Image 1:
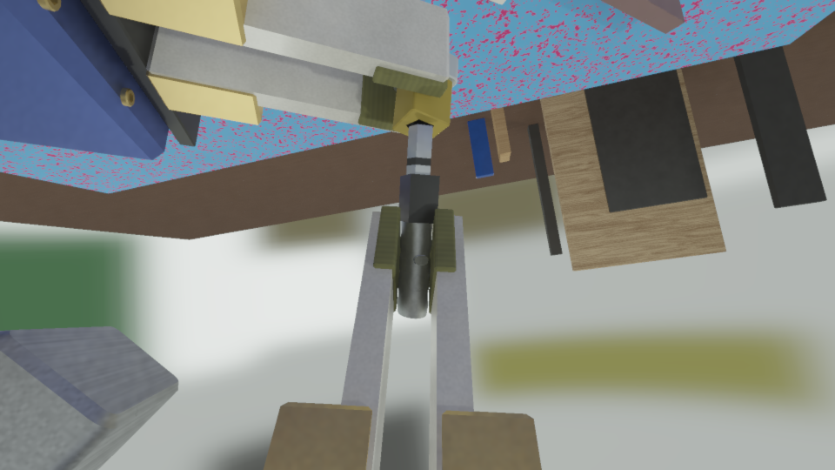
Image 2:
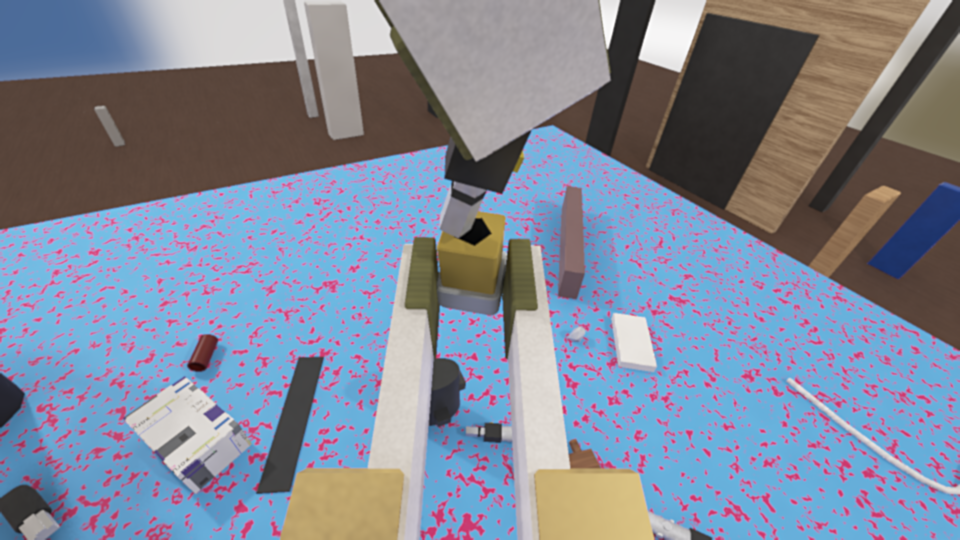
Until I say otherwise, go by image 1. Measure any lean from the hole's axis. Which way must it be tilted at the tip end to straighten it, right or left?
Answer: right

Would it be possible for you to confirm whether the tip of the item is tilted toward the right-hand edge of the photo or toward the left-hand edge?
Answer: It is tilted toward the left-hand edge.

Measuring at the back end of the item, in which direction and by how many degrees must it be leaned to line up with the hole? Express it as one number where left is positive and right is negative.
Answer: +2.0°

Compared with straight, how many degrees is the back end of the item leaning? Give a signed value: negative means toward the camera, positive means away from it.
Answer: +19.8°

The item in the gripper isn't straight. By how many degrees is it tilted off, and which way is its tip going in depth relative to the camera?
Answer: 19.8°, tip toward the camera

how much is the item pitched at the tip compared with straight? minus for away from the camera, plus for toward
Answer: +19.8°

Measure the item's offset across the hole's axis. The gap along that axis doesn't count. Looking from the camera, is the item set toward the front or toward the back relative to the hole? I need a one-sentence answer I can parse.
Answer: It is set toward the front.

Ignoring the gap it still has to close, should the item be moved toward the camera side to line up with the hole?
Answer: No

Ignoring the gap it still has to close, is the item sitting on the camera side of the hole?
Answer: Yes
